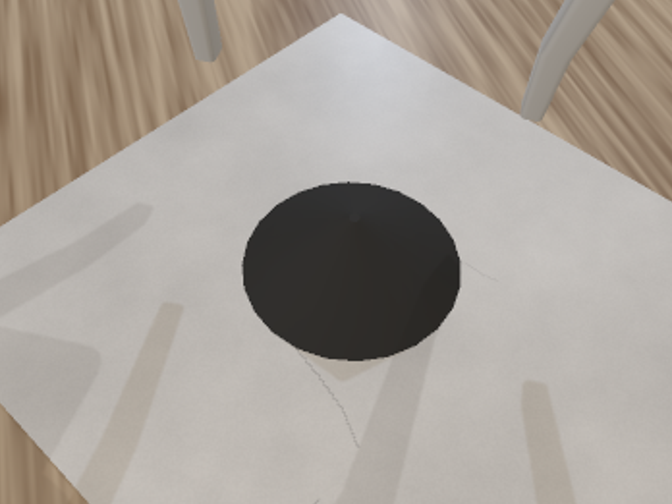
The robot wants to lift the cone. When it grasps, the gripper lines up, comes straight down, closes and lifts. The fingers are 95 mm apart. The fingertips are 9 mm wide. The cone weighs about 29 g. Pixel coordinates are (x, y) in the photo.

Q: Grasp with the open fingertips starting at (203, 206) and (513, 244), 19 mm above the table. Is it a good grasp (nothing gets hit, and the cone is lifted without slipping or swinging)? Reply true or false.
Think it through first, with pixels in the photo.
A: Way in: clear.
The fingers overlap it by 4 mm from their tips.
They meet a corner or a slope.
That's too steep for friction to hold.
Answer: false
